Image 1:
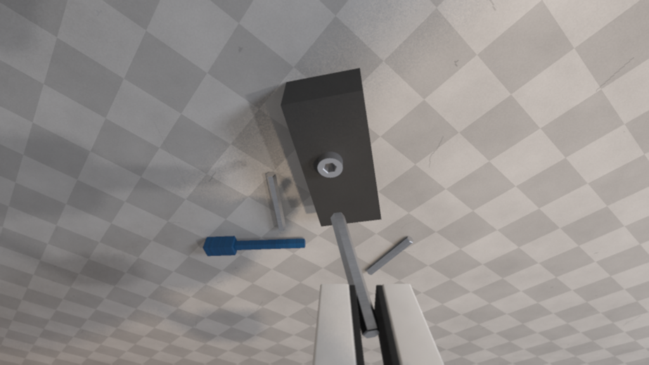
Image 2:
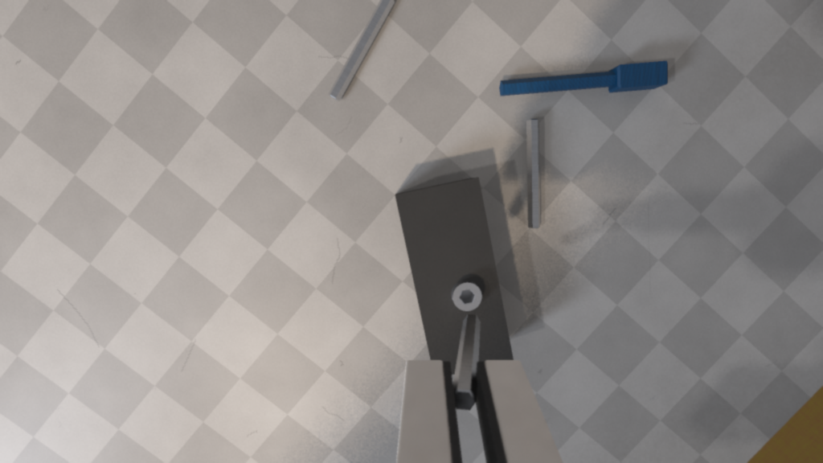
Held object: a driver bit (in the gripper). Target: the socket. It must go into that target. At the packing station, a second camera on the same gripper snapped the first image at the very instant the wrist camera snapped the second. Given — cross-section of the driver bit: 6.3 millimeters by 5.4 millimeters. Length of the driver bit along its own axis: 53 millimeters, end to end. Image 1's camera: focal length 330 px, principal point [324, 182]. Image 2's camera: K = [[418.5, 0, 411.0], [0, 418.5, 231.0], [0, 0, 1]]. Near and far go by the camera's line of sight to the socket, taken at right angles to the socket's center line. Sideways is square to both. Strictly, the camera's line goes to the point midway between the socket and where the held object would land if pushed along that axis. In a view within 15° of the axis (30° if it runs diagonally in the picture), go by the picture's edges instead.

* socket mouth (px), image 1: [330, 168]
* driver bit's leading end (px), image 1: [337, 216]
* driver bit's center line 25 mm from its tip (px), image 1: [350, 262]
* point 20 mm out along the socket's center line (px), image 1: [329, 195]
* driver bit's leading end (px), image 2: [471, 321]
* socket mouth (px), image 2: [467, 296]
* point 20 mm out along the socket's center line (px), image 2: [475, 310]
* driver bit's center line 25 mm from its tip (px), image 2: [468, 350]
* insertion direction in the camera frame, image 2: [-0.02, -0.12, 0.99]
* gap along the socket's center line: 33 mm
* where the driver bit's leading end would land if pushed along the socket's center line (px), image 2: [459, 296]
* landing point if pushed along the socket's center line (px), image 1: [337, 168]
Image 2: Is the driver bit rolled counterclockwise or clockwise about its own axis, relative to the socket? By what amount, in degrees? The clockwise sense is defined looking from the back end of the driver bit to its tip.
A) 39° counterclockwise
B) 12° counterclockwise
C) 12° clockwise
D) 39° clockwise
C
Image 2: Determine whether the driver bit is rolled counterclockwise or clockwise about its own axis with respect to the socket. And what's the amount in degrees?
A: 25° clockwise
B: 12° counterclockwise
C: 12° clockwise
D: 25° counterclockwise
C
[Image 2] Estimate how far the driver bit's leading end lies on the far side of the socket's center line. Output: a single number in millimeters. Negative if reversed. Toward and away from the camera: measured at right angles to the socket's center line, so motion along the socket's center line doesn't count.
-2
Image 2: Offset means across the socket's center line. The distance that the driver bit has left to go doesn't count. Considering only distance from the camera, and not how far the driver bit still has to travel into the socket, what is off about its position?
It is too close to the camera
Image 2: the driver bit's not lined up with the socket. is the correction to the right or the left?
to the right
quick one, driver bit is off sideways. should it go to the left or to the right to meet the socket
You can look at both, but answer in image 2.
to the right
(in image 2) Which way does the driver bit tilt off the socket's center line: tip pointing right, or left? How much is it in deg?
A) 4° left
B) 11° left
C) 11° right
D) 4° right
C
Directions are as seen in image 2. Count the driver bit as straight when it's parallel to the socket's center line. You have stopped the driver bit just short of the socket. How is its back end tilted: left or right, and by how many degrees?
Left, 11°
